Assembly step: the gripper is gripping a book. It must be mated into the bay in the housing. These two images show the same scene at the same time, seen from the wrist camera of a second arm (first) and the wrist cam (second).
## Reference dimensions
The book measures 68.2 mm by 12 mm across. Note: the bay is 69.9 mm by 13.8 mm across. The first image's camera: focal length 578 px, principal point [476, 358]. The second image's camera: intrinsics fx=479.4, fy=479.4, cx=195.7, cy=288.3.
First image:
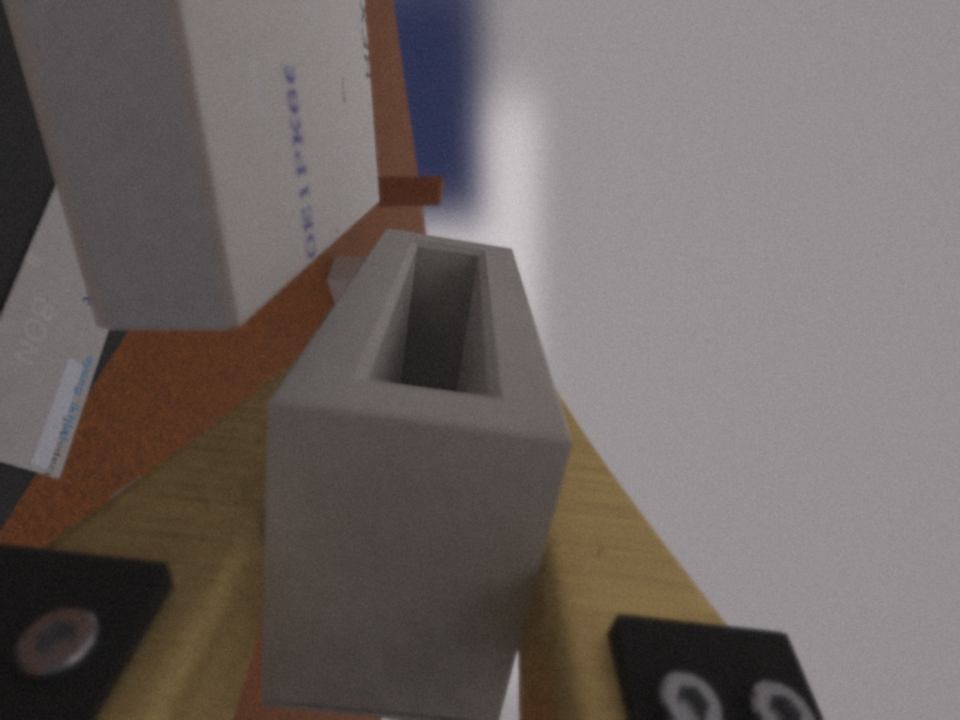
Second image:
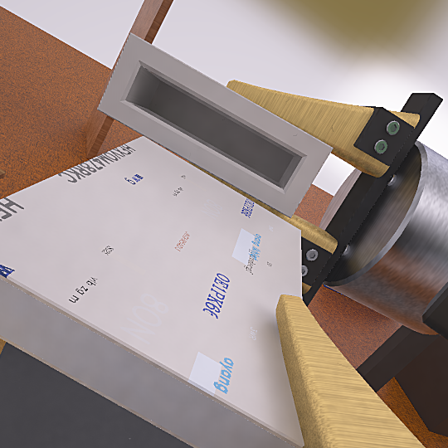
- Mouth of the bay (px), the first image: [442, 291]
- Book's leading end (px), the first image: [293, 241]
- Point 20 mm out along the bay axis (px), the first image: [460, 167]
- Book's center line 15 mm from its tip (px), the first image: [277, 123]
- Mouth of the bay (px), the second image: [213, 128]
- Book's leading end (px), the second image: [215, 196]
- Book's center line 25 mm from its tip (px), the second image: [203, 215]
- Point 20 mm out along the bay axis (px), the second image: [208, 125]
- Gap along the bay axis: 7.9 mm
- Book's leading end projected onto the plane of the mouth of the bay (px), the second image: [216, 195]
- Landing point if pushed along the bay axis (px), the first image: [291, 296]
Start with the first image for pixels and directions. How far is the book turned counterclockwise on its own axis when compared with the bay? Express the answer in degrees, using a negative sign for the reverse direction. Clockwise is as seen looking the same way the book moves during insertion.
-1.6
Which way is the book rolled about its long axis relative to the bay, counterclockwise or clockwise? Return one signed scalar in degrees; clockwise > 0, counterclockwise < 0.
1.6
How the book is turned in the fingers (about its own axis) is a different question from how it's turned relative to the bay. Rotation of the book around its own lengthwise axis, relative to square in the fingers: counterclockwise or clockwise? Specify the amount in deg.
19.5° clockwise
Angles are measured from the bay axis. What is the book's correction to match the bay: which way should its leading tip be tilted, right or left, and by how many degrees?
Left, 9.6 degrees
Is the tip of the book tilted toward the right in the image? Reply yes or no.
yes
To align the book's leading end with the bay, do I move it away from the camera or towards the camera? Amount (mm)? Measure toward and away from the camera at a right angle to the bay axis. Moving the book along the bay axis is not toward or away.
10.6 mm away
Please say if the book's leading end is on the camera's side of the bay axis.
Yes
